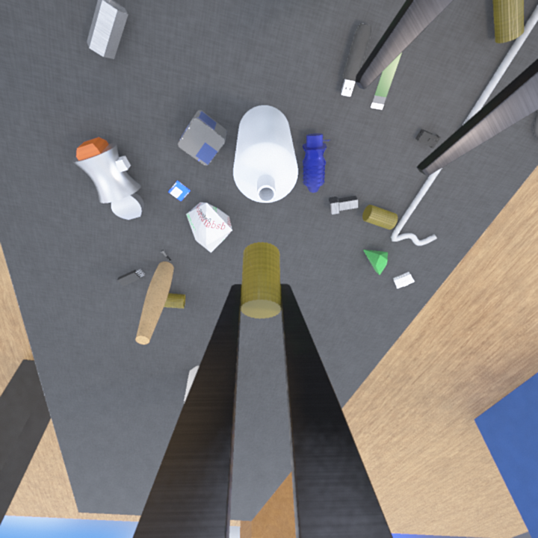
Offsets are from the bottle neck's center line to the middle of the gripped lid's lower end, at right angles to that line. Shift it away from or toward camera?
Away

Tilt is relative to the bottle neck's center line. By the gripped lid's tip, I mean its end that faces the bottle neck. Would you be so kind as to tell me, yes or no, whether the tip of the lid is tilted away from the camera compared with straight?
No

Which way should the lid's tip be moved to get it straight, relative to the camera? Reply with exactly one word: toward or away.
away

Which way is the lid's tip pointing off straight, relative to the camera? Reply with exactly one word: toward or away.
toward

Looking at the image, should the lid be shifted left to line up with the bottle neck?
No

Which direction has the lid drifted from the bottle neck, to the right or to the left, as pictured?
It has drifted to the left.

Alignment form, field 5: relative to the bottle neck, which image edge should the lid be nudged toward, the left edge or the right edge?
Right edge
